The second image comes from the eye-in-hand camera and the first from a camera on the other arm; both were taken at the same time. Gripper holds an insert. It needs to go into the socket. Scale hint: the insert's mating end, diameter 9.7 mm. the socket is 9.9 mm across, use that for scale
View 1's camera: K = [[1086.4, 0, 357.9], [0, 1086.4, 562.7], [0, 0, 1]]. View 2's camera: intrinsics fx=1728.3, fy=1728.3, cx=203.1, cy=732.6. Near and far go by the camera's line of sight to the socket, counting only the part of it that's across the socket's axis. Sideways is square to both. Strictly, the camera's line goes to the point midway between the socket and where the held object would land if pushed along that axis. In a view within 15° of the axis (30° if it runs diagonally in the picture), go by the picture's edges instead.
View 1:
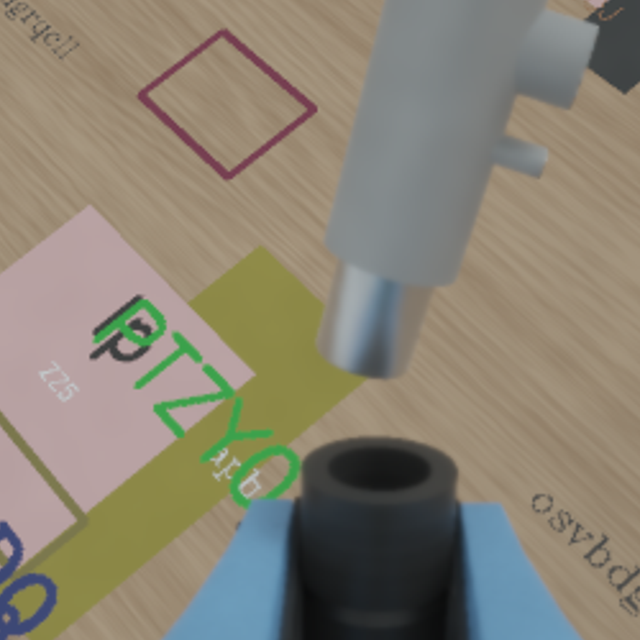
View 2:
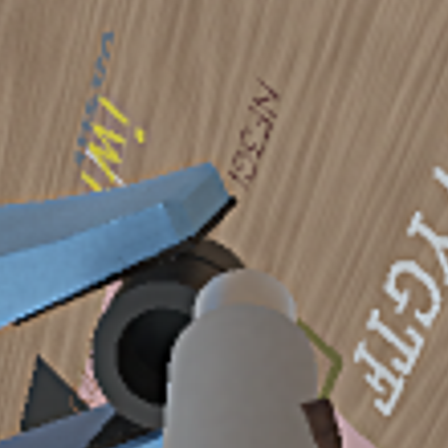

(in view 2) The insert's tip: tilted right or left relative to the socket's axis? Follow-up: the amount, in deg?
Left, 8°
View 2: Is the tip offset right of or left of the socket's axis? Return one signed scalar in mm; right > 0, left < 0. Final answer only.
5.7
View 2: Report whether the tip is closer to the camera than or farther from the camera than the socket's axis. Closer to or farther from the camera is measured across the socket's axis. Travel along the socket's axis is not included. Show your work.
View 2: tip at [244, 314], socket at [164, 358]
View 1: tip at [361, 357], socket at [379, 468]
Let g be the gap along the axis, d the offset away from view 2's camera, and s the offset to the right in view 2
s ≈ 5.7 mm
In view 2 it looks -6.7 mm out along the axis: 0.29 g + 0.96 d - 0.05 s = -6.7
In view 1 it looks 10.9 mm out along the axis: 0.9 g - 0.31 d + 0.3 s = 10.9
Solving: g = 7.2 mm, d = -8.8 mm
=> Closer
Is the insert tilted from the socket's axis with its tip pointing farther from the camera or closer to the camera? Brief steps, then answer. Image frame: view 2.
Tip at [244, 314]
20 mm back along its center line: [241, 427]
If it were straight, that would be at [225, 374]
The difference has a component of 45.7 px farther from the camera
At about 11.57 px/mm, that's 45.7 / 11.57 = 3.9 mm
Its rear end leans asin(3.9 / 20) = 11° that way, so its tip points closer to the camera
=> Closer
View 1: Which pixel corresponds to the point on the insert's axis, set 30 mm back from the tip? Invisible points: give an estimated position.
[454, 38]
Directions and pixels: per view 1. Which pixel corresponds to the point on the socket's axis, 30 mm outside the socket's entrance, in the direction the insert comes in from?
[391, 132]
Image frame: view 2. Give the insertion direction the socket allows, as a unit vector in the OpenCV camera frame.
[0.10, -0.46, 0.88]
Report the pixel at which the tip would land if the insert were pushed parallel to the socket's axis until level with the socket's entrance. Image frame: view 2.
[250, 296]
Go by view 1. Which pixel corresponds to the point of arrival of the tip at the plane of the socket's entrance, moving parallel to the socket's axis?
[360, 424]
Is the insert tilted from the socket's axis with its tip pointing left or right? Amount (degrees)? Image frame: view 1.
Left, 14°
